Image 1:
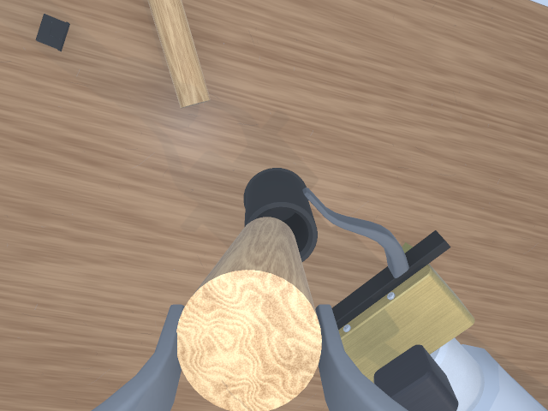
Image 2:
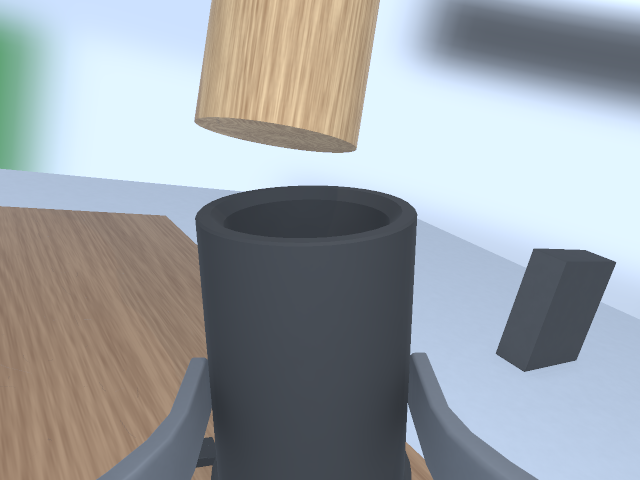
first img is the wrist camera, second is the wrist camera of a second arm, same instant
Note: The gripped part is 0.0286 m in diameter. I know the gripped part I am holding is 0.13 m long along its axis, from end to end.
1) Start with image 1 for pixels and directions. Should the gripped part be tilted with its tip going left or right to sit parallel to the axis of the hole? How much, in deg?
left, 1.4°
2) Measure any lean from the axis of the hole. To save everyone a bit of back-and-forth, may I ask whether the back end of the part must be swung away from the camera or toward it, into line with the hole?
Away
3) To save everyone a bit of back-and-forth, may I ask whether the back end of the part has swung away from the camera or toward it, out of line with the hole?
Toward
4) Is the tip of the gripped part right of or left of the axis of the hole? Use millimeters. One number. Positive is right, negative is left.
-7.3
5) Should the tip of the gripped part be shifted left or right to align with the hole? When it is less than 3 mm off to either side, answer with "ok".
right
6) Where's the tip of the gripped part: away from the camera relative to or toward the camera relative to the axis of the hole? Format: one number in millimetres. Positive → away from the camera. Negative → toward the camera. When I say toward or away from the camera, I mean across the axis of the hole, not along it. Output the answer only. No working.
-1.2
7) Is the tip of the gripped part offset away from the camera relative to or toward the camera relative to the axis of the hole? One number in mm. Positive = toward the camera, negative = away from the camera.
1.2
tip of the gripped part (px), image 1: (267, 246)
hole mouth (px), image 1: (280, 236)
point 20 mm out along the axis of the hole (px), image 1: (283, 255)
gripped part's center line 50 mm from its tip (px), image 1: (263, 265)
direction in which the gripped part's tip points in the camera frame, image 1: [0.01, -0.05, 1.00]
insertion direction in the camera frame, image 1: [-0.04, -0.36, 0.93]
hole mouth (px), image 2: (306, 208)
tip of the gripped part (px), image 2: (276, 136)
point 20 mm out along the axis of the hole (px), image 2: (304, 89)
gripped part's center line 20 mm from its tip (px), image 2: (293, 22)
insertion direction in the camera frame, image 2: [0.01, 0.95, 0.32]
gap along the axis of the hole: 11.7 mm
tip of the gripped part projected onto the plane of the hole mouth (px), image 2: (278, 201)
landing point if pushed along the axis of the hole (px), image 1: (266, 235)
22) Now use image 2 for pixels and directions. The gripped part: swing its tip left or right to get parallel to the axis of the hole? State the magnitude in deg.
right, 10.3°
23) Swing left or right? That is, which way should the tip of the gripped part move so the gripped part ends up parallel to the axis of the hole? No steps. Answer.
right
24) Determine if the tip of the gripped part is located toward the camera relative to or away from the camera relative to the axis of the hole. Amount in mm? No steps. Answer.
away, 5.6 mm
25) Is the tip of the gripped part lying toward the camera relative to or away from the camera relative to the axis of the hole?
away
